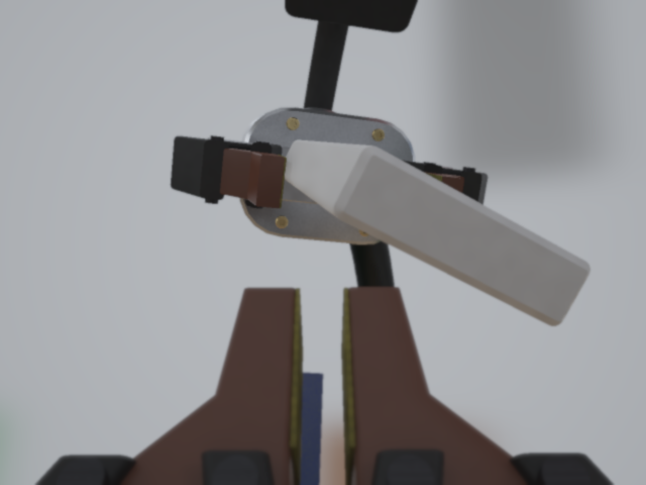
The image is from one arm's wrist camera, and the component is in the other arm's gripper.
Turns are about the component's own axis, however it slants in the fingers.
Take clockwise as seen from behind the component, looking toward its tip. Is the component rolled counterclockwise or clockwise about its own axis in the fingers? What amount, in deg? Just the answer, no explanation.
20° counterclockwise
